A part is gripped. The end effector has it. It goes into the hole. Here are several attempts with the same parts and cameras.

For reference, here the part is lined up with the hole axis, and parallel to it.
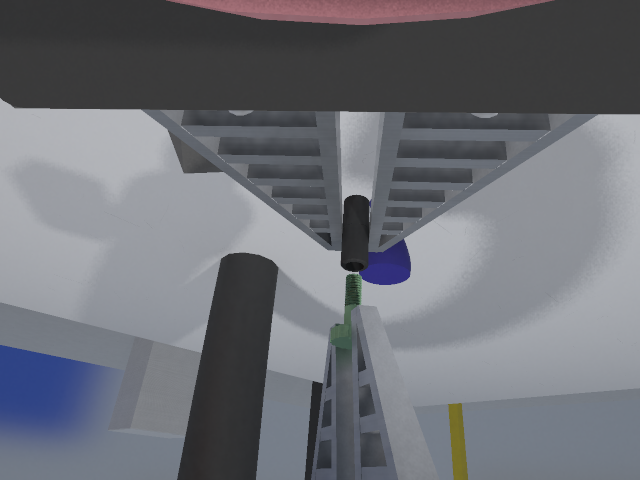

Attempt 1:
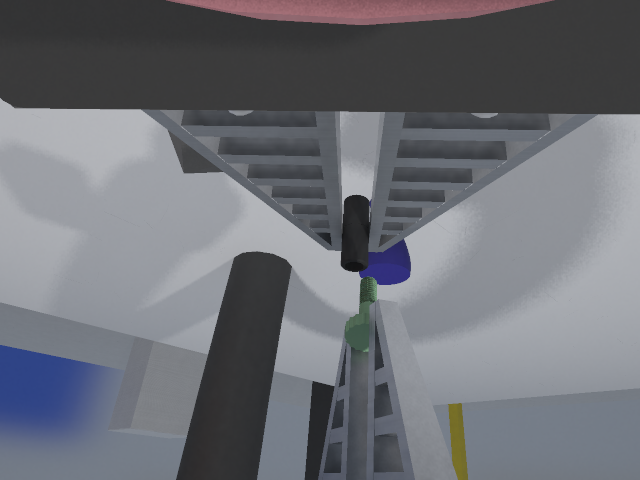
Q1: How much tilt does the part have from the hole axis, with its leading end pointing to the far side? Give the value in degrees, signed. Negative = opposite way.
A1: 20

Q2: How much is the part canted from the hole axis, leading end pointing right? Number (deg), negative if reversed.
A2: 0

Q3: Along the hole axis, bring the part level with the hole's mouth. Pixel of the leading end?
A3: (368, 265)
